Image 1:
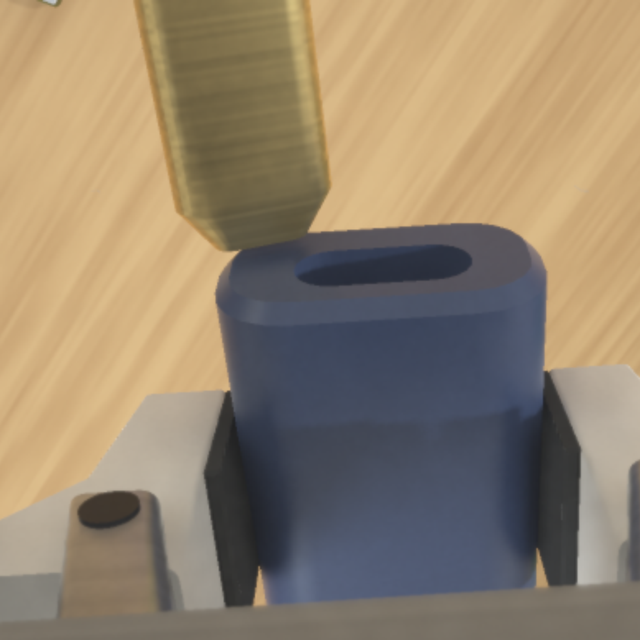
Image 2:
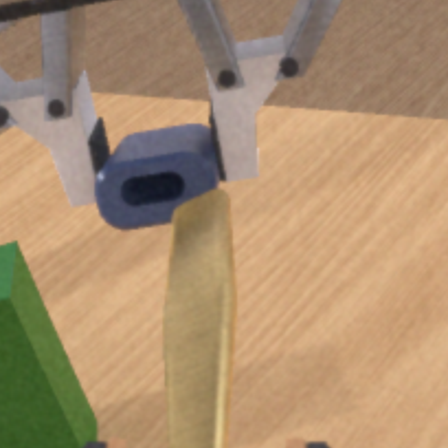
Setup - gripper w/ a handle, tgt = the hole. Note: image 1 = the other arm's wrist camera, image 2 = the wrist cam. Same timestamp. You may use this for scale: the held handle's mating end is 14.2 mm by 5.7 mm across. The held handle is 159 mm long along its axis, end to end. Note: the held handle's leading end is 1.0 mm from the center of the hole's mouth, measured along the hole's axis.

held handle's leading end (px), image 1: (261, 239)
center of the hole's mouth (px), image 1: (383, 264)
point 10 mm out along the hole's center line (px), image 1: (376, 153)
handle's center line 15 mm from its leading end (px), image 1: (234, 69)
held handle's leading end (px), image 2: (201, 202)
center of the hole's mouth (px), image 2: (152, 189)
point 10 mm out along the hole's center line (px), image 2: (148, 200)
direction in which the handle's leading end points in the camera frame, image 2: [0.00, -0.25, 0.97]
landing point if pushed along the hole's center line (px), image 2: (201, 201)
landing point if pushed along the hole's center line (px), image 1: (262, 249)
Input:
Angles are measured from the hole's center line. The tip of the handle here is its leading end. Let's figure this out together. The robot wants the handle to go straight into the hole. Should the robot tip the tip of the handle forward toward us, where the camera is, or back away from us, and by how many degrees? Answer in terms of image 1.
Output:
Back away from us, 5 degrees.
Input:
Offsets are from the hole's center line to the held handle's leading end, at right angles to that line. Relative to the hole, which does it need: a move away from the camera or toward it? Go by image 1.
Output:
toward
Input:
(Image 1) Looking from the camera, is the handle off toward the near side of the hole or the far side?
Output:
Far side
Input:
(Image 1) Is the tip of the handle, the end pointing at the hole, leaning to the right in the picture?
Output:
Yes
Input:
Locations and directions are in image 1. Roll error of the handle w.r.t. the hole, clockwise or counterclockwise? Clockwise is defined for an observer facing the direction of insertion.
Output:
counterclockwise
